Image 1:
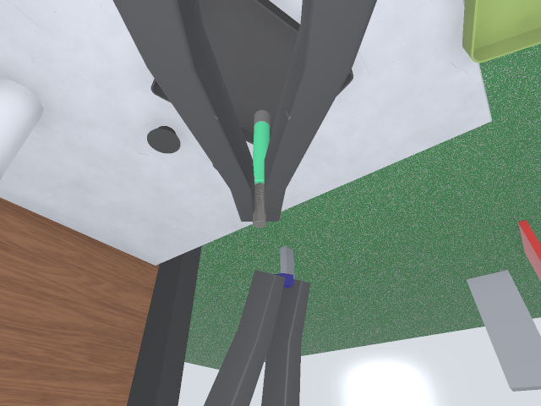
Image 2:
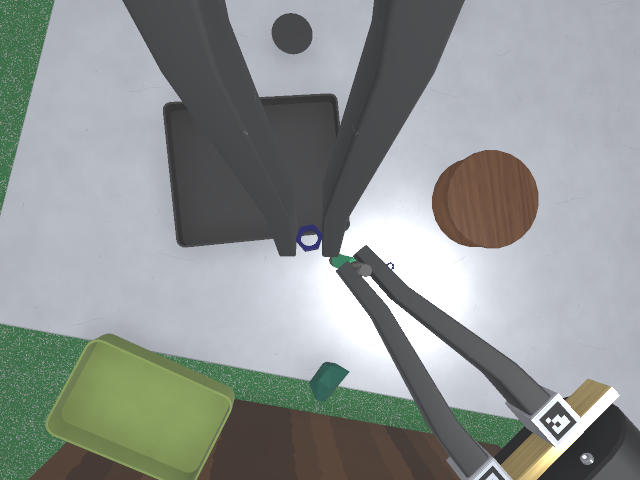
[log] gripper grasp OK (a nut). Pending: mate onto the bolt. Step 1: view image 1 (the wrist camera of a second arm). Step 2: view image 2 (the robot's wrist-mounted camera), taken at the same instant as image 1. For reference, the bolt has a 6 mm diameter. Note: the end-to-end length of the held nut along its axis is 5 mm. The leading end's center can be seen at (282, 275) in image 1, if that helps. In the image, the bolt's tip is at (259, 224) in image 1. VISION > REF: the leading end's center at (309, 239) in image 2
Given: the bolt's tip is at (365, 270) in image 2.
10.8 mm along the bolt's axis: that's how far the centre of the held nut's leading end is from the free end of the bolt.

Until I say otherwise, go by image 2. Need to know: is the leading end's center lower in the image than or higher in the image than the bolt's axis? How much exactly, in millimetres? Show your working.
Leading end at (309, 239), bolt at (365, 270)
Gap along the axis ≈ 10.8 mm
Pushed straight on, it lands at (307, 239)
Its miss has a component of 31.8 px up in the image
Scale that way ≈ 2.25 px/mm
Offset = 31.8 / 2.25 = 14.1 mm
=> Higher, 14.1 mm
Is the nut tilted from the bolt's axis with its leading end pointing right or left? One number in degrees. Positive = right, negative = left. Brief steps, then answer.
Leading end at (309, 239)
10 mm back along its center line: (308, 234)
If it were straight, that would be at (312, 239)
The difference has a component of 3.4 px left
At about 2.59 px/mm, that's 3.4 / 2.59 = 1.3 mm
Its back end leans asin(1.3 / 10) = 7° that way, so its leading end points right
=> 7
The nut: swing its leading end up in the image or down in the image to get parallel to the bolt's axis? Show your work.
Leading end at (309, 239)
10 mm back along its center line: (308, 234)
If it were straight, that would be at (312, 239)
The difference has a component of 4.7 px up in the image
At about 2.6 px/mm, that's 4.7 / 2.6 = 1.8 mm
Its back end leans asin(1.8 / 10) = 10° that way, so its leading end points down in the image
=> Up
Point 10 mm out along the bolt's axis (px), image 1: (258, 244)
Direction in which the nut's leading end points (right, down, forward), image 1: [0.02, -0.90, 0.43]
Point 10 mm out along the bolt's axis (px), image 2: (371, 272)
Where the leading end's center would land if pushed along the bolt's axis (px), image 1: (282, 256)
